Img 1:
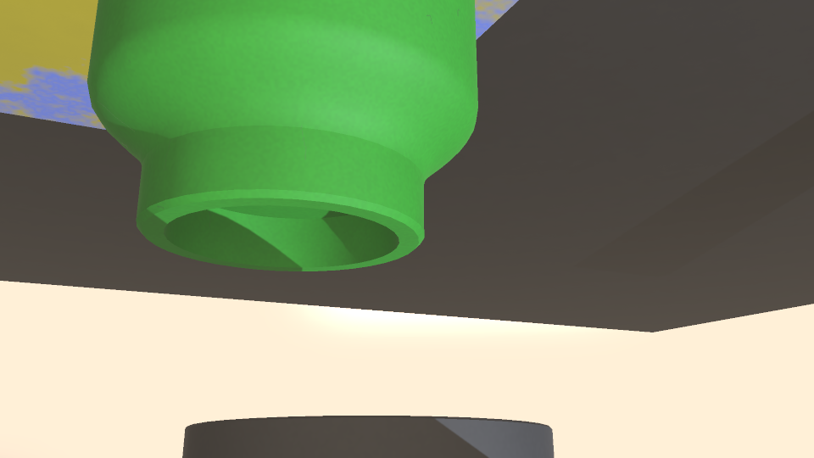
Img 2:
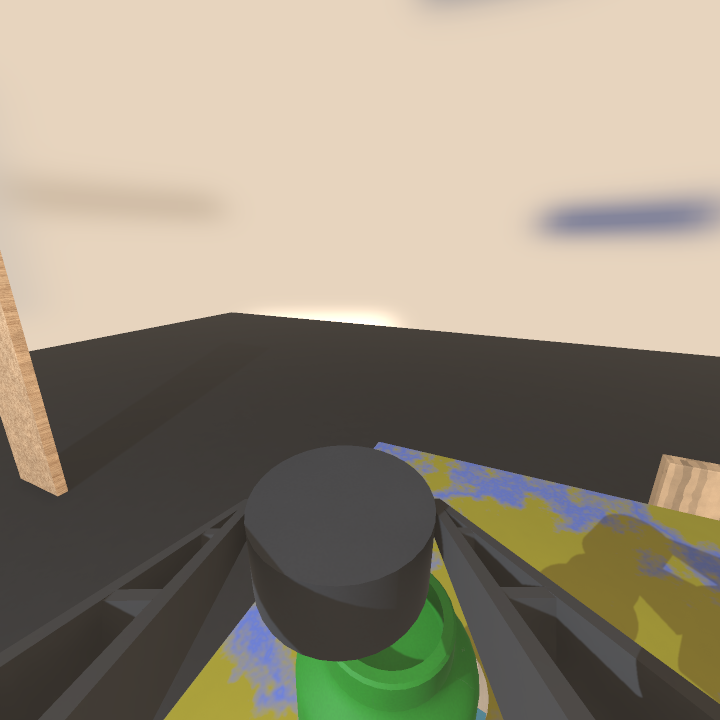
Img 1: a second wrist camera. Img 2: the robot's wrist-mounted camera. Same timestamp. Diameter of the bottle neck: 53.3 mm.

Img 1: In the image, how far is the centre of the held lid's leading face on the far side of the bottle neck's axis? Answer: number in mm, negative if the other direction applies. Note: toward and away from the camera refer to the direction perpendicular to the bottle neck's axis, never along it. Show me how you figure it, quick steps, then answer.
Img 1: leading end at (370, 429), bottle neck at (284, 241)
Img 2: leading end at (342, 563), bottle neck at (387, 607)
Let g be the gap along the axis, d the offset away from img 1's camera, and s the offset to the right in img 1
s ≈ 16.0 mm
In img 1 it looks 29.9 mm out along the axis: 0.97 g + 0.26 d - 0.02 s = 29.9
In img 2 it looks 10.8 mm out along the axis: 0.61 g + 0.79 d - 0.02 s = 10.8
Solving: g = 34.5 mm, d = -12.6 mm
Answer: -12.6

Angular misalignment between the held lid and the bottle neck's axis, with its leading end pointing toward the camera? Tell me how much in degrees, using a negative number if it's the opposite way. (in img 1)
-3
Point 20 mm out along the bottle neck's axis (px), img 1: (279, 347)
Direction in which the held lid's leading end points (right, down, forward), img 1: [0.00, -0.95, 0.33]
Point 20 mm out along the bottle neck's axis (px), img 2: (389, 568)
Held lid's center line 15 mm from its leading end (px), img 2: (341, 528)
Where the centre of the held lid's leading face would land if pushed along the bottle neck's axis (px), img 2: (343, 637)
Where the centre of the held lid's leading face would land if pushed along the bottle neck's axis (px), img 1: (373, 224)

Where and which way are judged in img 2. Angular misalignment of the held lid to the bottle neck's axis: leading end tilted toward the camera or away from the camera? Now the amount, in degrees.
3° away

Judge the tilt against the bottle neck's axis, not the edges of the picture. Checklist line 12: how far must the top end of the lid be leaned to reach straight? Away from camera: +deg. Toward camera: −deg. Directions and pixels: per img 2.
3°
